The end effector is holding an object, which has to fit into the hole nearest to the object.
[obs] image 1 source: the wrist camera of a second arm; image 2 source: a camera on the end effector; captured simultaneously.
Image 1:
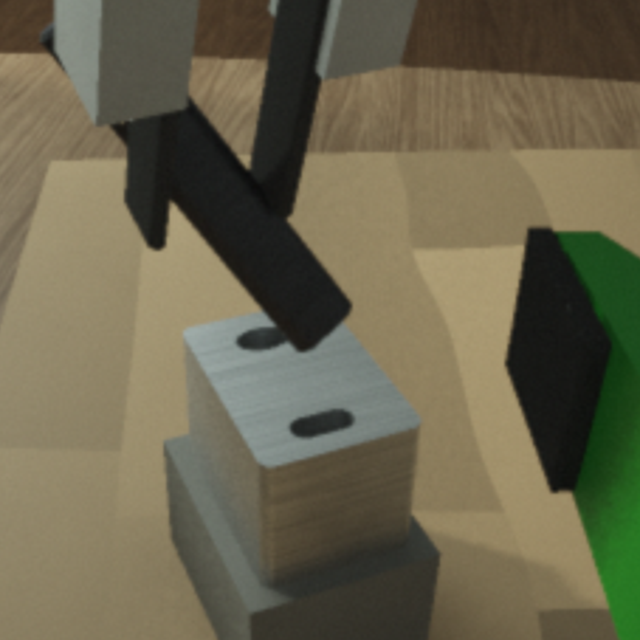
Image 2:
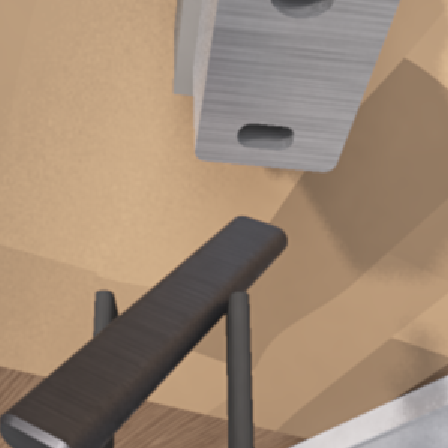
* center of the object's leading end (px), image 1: [325, 329]
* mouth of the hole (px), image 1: [322, 423]
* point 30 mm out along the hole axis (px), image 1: [326, 295]
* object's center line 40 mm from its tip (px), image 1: [192, 163]
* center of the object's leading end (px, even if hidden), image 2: [260, 232]
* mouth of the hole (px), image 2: [265, 137]
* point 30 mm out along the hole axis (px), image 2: [278, 227]
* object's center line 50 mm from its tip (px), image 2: [131, 356]
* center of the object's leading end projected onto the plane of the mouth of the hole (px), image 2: [251, 154]
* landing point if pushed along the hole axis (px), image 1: [322, 441]
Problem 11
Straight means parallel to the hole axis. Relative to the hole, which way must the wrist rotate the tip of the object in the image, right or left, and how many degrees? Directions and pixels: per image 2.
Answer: Left, 25 degrees
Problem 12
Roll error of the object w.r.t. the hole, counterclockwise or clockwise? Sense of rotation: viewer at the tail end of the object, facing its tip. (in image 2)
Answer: counterclockwise
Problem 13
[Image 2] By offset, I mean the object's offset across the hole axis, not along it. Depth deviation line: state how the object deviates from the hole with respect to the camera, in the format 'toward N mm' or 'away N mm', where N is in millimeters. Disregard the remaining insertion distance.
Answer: away 4 mm
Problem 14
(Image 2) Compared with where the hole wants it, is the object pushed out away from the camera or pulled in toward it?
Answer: Pushed out
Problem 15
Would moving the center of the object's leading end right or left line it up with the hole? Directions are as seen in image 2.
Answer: right
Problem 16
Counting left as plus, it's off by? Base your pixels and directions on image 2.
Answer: 4 mm
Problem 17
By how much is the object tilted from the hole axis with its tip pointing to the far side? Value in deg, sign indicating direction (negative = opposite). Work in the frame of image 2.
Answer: 24
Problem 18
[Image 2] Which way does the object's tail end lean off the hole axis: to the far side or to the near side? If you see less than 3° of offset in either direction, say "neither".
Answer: near side
